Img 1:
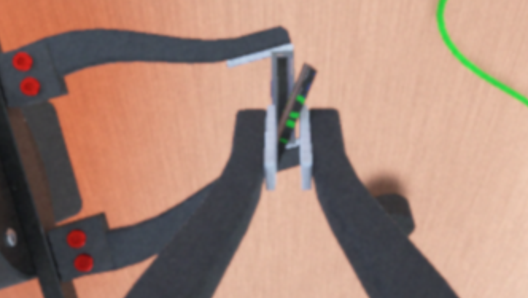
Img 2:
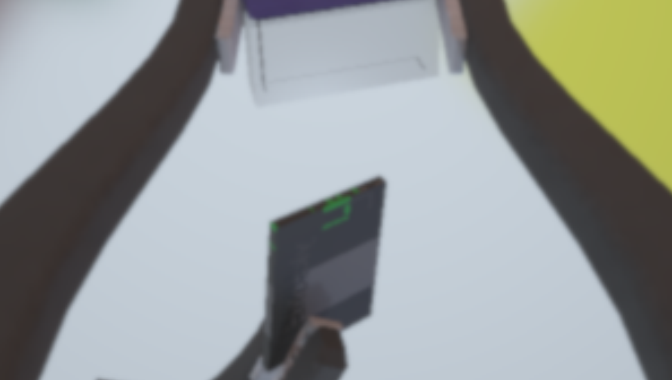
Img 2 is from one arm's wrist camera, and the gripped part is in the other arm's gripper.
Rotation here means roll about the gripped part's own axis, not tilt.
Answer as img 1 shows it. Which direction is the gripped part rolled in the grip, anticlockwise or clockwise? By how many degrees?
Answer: Clockwise, 23°
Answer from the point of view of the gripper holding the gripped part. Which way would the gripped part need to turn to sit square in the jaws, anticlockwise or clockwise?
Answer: Anticlockwise
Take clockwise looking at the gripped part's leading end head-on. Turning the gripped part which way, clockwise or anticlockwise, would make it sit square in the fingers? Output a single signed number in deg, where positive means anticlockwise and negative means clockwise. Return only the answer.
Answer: -23
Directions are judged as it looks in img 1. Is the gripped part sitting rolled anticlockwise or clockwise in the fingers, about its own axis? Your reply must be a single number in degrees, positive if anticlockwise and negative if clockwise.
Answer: -23
